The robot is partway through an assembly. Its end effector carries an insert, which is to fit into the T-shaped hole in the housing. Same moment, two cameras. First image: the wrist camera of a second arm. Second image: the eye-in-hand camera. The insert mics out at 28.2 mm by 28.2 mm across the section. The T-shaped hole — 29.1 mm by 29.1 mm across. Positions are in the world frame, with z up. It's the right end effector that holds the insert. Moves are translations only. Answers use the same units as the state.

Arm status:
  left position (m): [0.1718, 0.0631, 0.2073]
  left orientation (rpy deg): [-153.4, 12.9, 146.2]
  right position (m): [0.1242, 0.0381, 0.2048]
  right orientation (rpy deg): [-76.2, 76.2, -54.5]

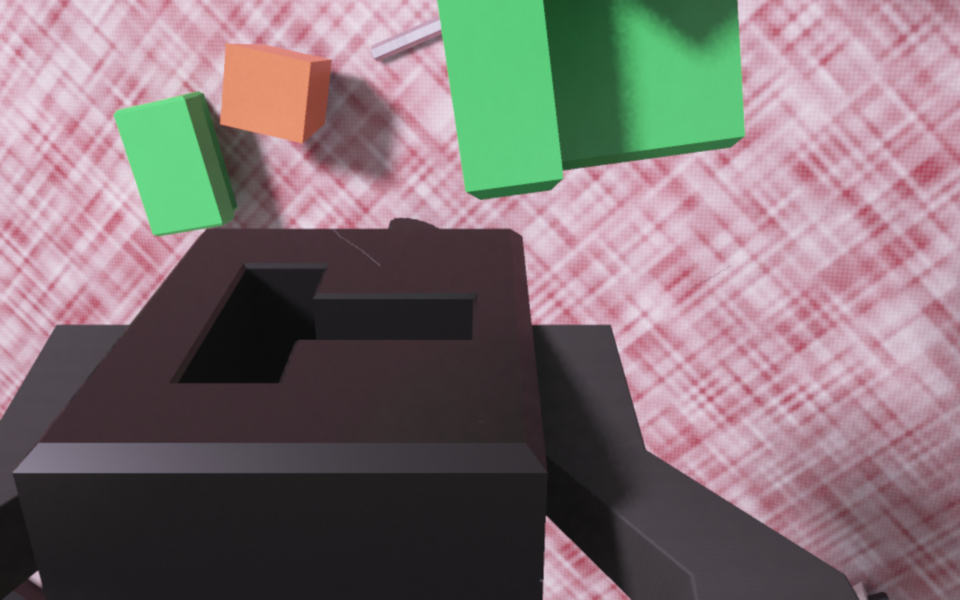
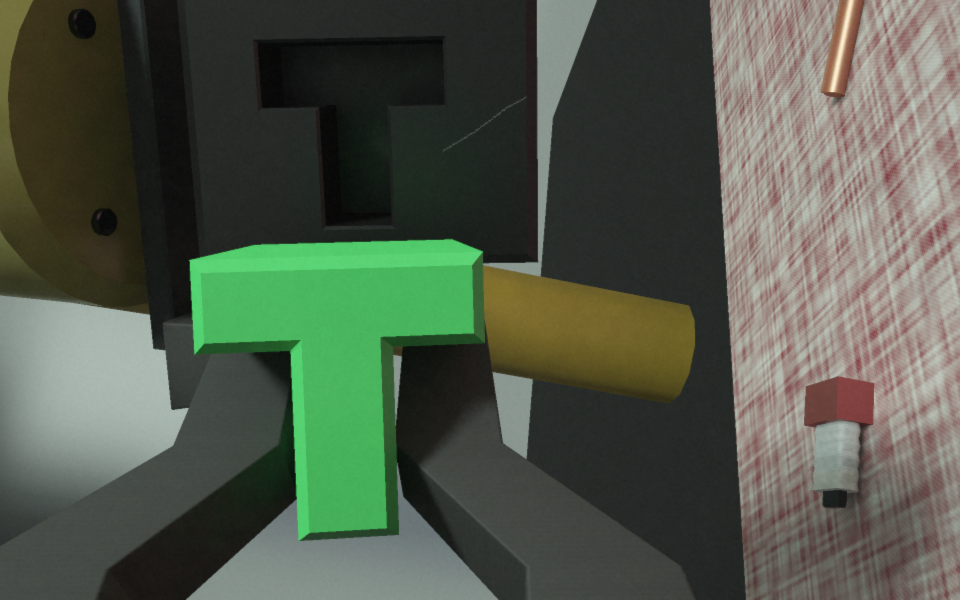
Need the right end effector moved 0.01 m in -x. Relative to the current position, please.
[-0.0100, 0.0000, 0.0000]
